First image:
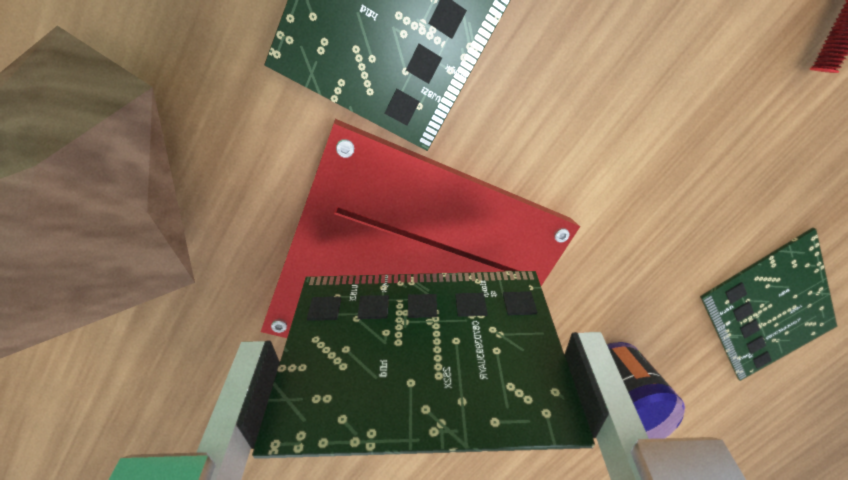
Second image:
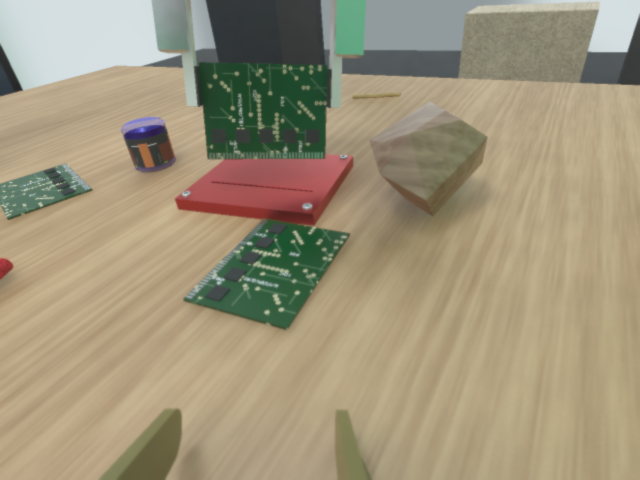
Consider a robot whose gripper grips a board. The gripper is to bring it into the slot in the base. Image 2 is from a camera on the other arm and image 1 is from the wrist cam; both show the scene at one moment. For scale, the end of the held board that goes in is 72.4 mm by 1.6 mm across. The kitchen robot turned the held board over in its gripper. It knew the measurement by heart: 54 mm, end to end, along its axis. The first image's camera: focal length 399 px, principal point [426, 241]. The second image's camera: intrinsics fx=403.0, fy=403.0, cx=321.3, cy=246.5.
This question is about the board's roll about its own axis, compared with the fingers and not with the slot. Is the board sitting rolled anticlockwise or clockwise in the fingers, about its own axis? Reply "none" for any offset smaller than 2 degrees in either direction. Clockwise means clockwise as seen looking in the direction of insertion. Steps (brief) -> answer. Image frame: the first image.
Across its leading end, its midline runs from [311, 277] to [530, 272]
Square in the fingers, that would run from [311, 277] to [530, 272]
So it's rolled about 0°
So: none
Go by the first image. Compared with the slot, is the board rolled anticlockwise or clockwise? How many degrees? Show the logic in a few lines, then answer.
Across its leading end, its midline runs from [311, 277] to [530, 272]
Matched to the slot, that would run from [313, 239] to [512, 305]
So it's rolled about 27° anticlockwise
So: anticlockwise, 27 degrees
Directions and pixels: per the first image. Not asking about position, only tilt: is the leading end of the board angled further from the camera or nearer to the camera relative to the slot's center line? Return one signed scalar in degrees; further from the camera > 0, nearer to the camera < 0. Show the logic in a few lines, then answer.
Leading end at [421, 275]
50 mm back along its center line: [424, 433]
If it were straight, that would be at [453, 403]
The difference has a component of 26.3 px further from the camera
At about 3.16 px/mm, that's 26.3 / 3.16 = 8.3 mm
Its back end leans asin(8.3 / 50) = 10° that way, so its leading end points nearer to the camera
So: -10
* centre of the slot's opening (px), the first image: [435, 245]
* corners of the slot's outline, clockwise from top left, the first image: [341, 209], [519, 271], [516, 275], [339, 214]
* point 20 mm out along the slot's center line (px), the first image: [446, 274]
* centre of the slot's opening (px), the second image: [259, 186]
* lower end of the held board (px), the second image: [267, 158]
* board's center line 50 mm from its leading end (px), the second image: [264, 71]
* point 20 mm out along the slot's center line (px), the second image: [254, 156]
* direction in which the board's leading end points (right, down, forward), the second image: [-0.02, 0.92, 0.39]
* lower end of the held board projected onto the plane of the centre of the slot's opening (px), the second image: [271, 183]
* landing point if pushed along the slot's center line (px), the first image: [414, 249]
